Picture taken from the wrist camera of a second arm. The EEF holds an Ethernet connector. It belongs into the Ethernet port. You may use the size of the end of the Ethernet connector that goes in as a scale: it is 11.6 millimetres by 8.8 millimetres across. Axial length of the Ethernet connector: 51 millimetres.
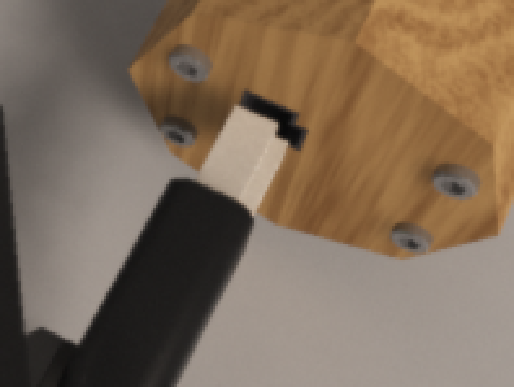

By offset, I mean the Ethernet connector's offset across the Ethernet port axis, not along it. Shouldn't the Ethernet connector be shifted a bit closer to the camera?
No
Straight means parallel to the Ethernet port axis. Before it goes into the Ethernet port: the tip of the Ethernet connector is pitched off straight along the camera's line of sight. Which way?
Away from the lens
